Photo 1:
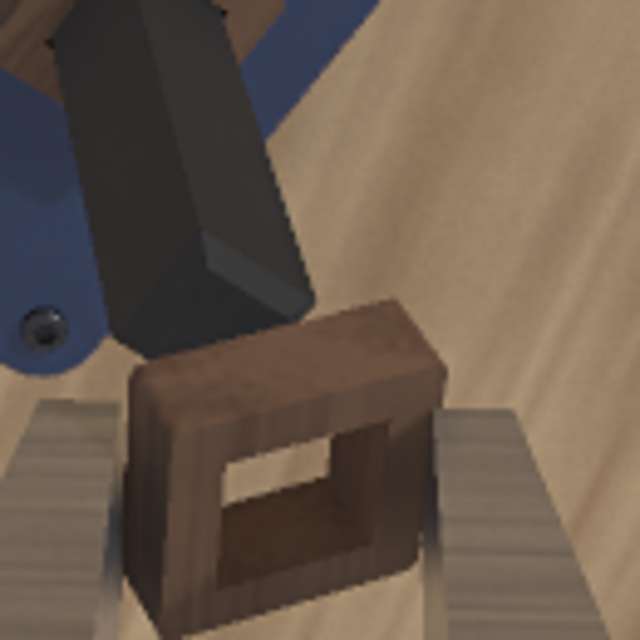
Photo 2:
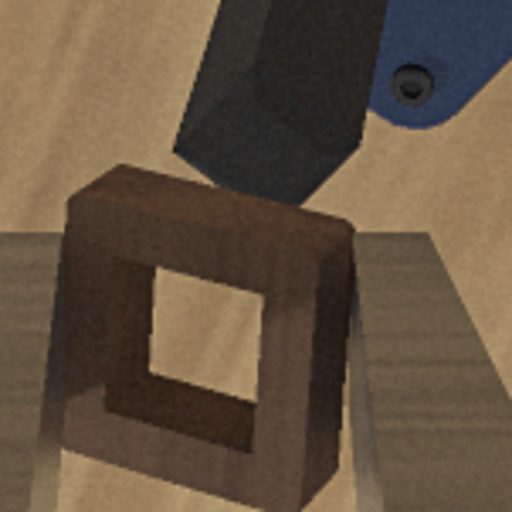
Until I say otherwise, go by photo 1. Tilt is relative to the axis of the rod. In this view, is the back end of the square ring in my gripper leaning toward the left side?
No
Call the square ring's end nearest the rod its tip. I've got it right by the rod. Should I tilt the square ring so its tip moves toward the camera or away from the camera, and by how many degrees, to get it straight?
Tip away from the camera, 16°
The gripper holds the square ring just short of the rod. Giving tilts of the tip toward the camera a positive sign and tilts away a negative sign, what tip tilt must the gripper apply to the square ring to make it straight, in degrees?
-16°
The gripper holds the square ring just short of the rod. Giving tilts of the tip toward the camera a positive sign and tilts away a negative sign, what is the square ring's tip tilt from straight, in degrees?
+16°
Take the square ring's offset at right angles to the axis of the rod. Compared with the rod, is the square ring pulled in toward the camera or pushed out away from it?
Pulled in
